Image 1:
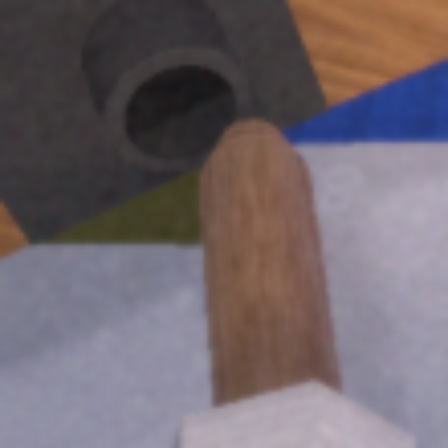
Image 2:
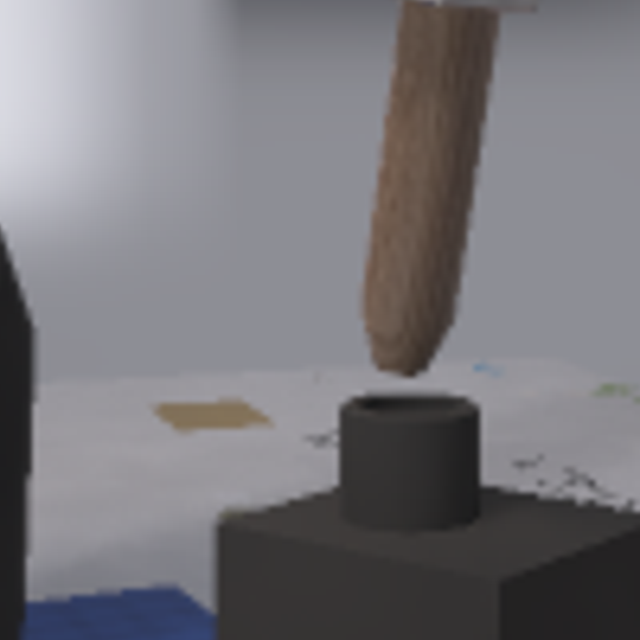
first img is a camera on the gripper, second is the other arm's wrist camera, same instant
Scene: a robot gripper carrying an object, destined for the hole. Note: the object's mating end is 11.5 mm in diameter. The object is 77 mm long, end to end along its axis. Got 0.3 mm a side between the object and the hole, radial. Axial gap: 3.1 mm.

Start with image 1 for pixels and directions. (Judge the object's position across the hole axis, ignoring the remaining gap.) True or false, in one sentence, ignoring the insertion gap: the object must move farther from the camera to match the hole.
False, it must not move farther from the camera.
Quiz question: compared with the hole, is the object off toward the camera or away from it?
Away from it
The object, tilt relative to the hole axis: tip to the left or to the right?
right
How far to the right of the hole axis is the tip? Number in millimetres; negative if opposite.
5
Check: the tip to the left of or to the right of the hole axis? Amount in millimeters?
right, 5 mm
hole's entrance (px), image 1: (180, 113)
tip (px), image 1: (250, 142)
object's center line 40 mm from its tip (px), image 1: (280, 422)
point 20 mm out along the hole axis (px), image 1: (229, 227)
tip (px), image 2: (399, 367)
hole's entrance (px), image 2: (410, 404)
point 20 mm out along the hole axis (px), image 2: (411, 233)
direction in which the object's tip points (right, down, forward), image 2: [-0.13, 0.94, 0.31]
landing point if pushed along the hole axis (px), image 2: (399, 392)
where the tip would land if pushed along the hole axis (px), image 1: (242, 126)
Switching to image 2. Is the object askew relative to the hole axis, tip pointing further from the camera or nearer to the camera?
further
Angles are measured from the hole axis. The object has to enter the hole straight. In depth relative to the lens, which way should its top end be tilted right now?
Away from the lens
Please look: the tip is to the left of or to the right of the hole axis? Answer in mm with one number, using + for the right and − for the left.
-1
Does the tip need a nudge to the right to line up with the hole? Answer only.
yes
